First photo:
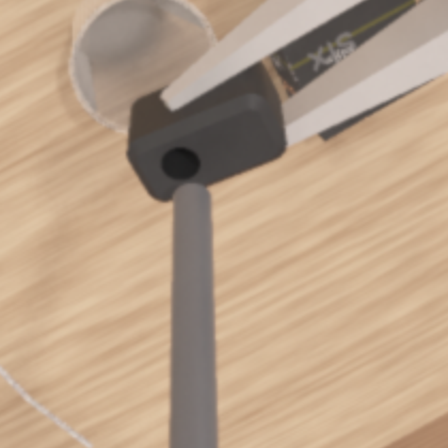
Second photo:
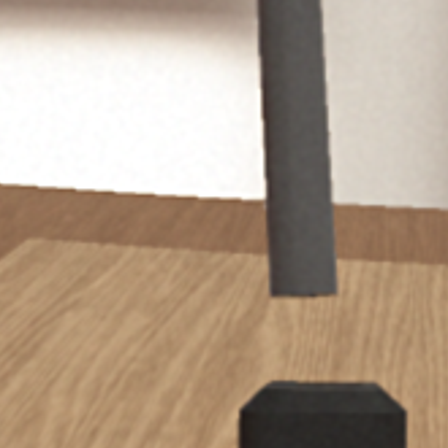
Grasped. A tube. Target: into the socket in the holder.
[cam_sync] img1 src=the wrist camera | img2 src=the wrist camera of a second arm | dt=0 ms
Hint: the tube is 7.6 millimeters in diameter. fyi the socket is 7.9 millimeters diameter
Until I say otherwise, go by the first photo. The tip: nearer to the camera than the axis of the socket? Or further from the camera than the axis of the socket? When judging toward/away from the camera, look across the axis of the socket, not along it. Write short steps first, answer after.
The first photo: tip at (192, 199), socket at (180, 164)
The second photo: tip at (304, 296), socket at (326, 383)
Let g be the gap along the axis, d the offset away from the first photo's camera, and s the offset to the right in the first photo
s ≈ 2.3 mm
In the first photo it looks 6.7 mm out along the axis: 0.54 g + 0.84 d - 0.01 s = 6.7
In the second photo it looks 9.7 mm out along the axis: 1.0 g + 0.01 d - 0.03 s = 9.7
Solving: g = 9.8 mm, d = 1.7 mm
=> Further
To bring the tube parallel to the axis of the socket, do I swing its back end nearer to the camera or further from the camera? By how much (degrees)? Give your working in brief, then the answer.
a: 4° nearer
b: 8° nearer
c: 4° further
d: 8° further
If it were straight, the tube would be seen about 34° from end-on
It's seen about 38° from end-on
Its back end leans 38 - 34 = 4° further from the camera, so its tip points nearer to the camera
=> a
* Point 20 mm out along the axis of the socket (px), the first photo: (180, 222)
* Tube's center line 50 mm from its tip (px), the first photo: (193, 397)
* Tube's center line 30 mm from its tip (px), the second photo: (290, 34)
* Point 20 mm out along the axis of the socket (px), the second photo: (328, 206)
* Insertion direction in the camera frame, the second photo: [-0.01, 0.98, -0.22]
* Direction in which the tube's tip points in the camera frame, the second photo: [0.06, 0.97, -0.25]
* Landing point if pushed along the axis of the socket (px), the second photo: (303, 383)
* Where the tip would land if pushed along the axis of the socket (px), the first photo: (192, 171)
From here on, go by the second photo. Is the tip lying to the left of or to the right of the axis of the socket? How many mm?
Left, 2.6 mm
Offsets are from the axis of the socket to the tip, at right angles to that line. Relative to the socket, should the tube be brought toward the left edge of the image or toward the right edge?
It should be brought toward the right edge.
